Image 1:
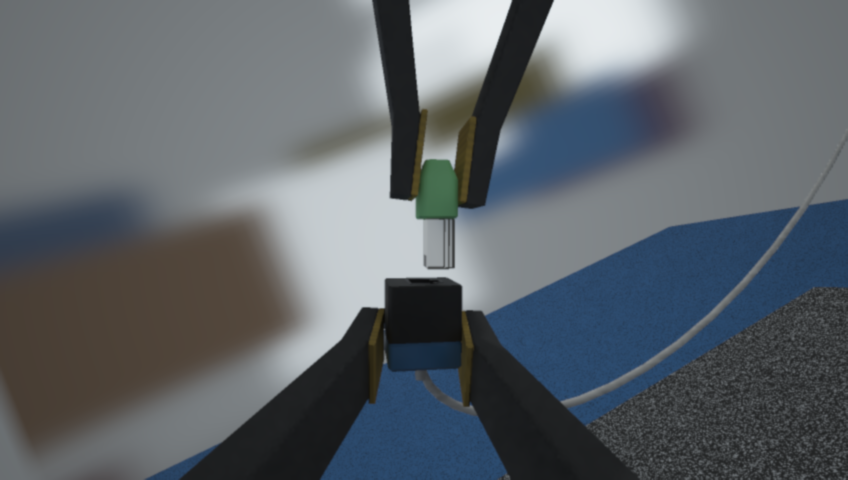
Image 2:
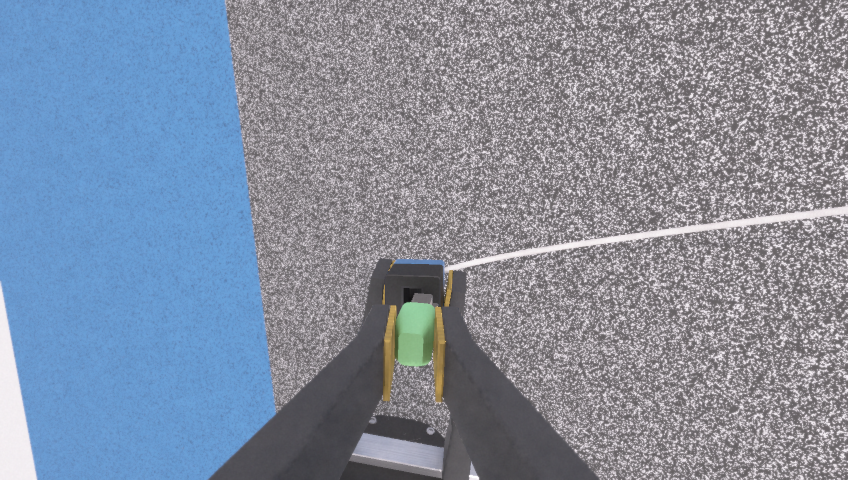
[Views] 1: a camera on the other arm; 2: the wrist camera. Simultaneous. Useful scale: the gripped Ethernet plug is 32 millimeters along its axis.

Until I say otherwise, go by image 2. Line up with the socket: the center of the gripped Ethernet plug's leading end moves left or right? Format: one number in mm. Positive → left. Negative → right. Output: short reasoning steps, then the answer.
Tip at (423, 308), socket at (412, 303)
Gap along the axis ≈ 4.1 mm
Pushed straight in, it lands at (424, 304)
Its miss has a component of 11.7 px right
Scale that way ≈ 2.64 px/mm
Offset = 11.7 / 2.64 = 4.4 mm
=> 4.4
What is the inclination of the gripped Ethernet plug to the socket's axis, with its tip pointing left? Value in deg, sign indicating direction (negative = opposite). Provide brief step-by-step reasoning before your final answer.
Tip at (423, 308)
30 mm back along its center line: (411, 346)
If it were straight, that would be at (411, 346)
The difference has a component of 0.0 px left
At about 3.36 px/mm, that's 0.0 / 3.36 = 0.0 mm
Its rear end leans asin(0.0 / 30) = 0° that way
=> 0
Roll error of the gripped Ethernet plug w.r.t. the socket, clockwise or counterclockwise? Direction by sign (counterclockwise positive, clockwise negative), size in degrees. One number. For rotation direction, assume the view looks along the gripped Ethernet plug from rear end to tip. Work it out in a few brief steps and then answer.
Across its tip, its midline runs from (411, 307) to (435, 309)
Matched to the socket, that would run from (411, 307) to (435, 308)
So it's rolled about 2° clockwise
=> -2
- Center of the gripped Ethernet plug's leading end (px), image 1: (435, 267)
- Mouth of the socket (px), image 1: (420, 281)
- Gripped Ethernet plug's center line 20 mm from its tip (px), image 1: (435, 202)
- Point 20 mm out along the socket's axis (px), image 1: (420, 215)
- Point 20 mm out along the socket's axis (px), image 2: (404, 325)
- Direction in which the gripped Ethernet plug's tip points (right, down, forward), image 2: [0.11, -0.22, 0.97]
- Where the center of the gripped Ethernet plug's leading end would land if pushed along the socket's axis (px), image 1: (435, 281)
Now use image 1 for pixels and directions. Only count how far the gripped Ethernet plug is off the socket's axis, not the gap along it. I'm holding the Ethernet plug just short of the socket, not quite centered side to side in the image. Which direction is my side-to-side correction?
Leftward.
